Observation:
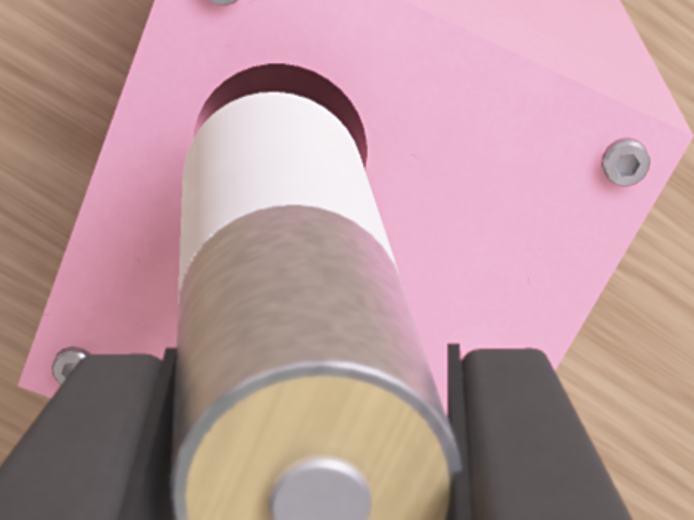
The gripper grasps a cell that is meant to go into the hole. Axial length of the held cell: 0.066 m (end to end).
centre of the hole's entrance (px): [280, 150]
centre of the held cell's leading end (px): [273, 182]
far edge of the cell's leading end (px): [262, 266]
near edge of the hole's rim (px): [292, 64]
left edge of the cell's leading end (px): [183, 169]
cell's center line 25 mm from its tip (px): [286, 269]
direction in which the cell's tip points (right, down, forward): [-0.12, -0.50, 0.86]
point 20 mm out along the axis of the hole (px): [270, 223]
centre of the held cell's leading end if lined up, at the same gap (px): [274, 194]
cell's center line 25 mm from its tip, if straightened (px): [258, 290]
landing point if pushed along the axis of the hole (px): [279, 138]

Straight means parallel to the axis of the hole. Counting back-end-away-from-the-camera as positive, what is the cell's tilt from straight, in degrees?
-5.2 degrees

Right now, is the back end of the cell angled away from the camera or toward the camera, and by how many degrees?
Toward the camera, 5.2 degrees

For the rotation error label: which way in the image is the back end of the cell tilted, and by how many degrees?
Right, 4.9°

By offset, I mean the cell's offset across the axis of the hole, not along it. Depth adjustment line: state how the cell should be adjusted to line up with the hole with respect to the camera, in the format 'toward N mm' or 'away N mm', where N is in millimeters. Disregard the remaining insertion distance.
away 1.3 mm

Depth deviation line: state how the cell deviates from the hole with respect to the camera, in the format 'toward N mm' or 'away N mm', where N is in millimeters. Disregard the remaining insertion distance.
toward 1.3 mm
